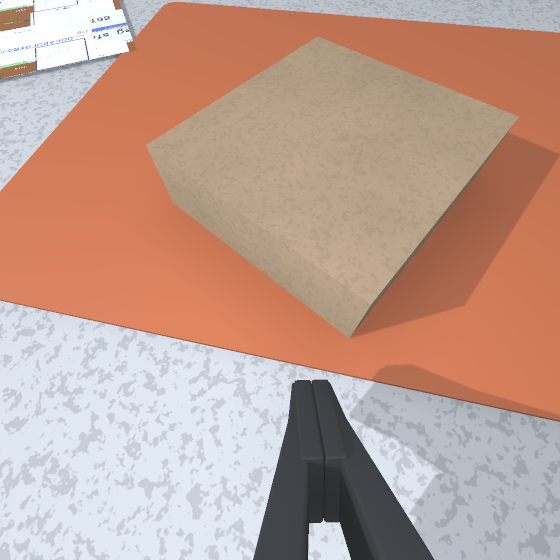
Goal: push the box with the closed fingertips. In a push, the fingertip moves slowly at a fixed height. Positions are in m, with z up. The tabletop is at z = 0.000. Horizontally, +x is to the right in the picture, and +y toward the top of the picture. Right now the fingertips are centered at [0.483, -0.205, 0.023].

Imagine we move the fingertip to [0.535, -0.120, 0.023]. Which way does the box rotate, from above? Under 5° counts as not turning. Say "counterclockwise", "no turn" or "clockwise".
counterclockwise
